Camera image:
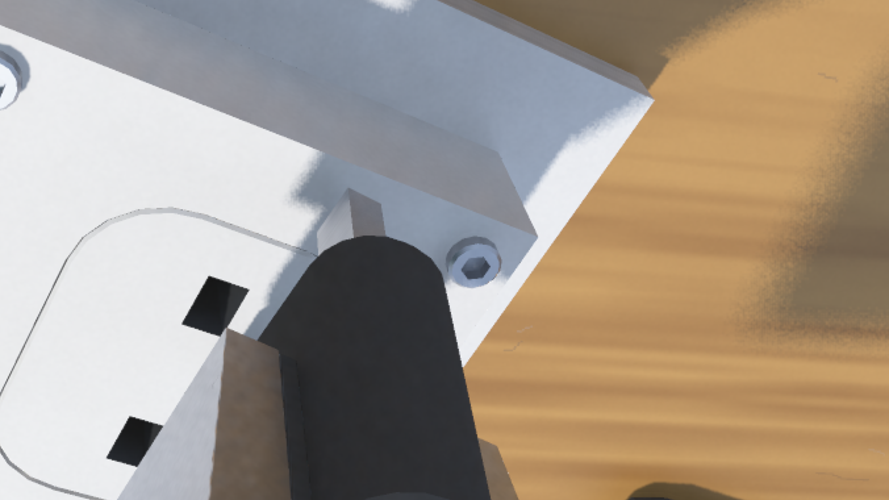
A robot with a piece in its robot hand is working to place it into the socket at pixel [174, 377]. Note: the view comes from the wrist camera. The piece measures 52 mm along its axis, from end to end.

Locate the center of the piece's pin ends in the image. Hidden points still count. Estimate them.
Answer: (295, 290)
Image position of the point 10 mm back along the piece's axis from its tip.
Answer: (297, 347)
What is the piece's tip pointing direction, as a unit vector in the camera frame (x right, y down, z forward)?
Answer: [-0.04, -0.53, 0.85]
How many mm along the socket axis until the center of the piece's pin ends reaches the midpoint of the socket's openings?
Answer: 2.9 mm
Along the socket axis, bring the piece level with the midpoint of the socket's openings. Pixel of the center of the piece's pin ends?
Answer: (292, 274)
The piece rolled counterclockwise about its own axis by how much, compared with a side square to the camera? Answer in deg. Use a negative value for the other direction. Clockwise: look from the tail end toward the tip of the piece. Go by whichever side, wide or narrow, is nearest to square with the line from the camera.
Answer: -32
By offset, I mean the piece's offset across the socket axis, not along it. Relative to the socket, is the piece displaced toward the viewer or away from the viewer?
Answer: Toward the viewer
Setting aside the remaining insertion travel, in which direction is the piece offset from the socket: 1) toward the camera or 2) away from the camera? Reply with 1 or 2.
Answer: 1
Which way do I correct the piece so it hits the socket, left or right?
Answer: left
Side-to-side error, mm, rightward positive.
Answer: 14.4 mm
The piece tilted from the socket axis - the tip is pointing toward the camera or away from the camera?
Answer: away
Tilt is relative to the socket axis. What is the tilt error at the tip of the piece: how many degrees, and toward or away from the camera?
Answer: 2° away from the camera
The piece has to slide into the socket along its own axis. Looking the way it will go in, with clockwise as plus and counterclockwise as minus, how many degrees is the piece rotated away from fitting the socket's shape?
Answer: +3°
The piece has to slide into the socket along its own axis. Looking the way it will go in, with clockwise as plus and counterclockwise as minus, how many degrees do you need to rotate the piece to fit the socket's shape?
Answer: -3°
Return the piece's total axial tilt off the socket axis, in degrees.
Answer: 5°
